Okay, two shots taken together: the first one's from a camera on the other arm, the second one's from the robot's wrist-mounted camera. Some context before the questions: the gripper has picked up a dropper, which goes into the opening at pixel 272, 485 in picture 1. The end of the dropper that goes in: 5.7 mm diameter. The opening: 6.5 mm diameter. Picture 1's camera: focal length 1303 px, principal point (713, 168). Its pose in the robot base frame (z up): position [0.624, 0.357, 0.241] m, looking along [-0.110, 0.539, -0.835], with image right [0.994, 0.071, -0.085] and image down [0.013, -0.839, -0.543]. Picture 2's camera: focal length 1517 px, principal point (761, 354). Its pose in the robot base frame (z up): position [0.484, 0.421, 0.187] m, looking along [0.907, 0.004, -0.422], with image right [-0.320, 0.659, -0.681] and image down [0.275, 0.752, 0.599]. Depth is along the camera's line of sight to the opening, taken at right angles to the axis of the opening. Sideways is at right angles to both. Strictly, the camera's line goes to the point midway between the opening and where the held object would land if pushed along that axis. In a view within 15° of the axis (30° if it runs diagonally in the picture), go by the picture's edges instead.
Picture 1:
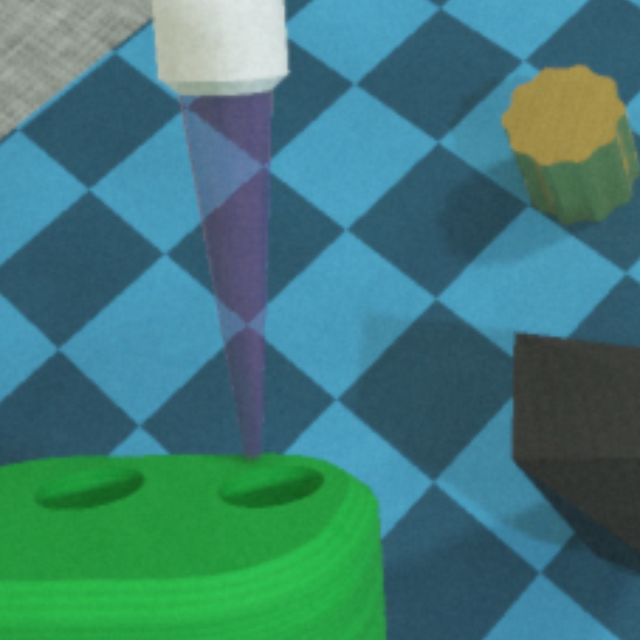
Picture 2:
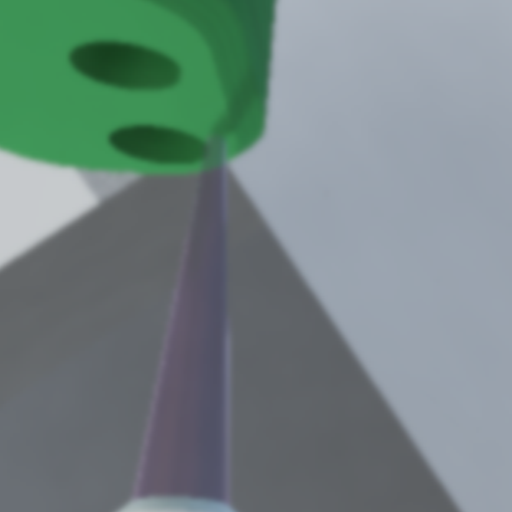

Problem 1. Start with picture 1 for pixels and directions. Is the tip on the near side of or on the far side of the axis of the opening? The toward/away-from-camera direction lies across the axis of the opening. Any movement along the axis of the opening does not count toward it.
Far side
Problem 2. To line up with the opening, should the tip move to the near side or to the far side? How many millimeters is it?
5 mm to the near side
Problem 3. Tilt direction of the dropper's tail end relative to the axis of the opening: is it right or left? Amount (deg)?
0 deg
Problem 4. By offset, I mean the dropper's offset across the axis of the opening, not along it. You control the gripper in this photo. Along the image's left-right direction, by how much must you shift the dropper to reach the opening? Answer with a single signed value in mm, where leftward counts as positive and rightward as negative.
-1 mm
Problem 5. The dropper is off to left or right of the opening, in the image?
Left
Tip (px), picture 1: (253, 456)
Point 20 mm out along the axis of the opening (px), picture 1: (250, 182)
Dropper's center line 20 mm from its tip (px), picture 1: (231, 165)
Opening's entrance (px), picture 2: (159, 145)
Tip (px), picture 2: (216, 138)
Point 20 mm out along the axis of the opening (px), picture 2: (128, 431)
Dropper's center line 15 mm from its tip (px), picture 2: (195, 353)
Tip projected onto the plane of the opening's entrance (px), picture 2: (217, 134)
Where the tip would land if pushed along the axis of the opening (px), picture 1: (253, 461)
